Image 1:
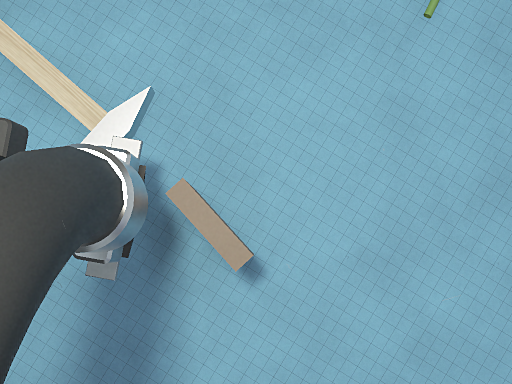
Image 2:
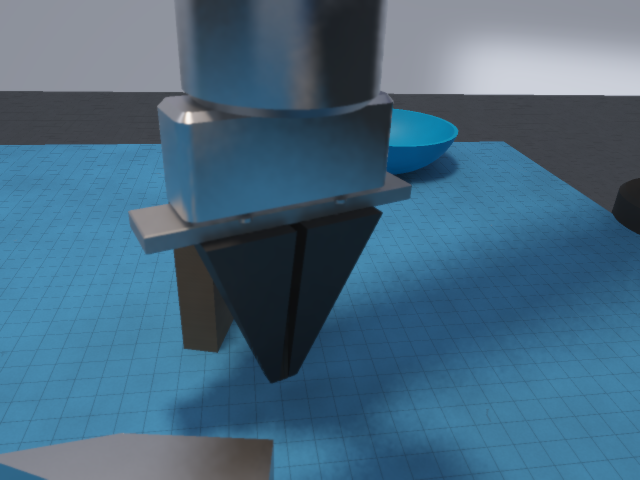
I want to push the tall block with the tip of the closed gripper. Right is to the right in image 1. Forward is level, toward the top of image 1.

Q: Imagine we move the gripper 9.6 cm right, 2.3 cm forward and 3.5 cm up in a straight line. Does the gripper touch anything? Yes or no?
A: Yes
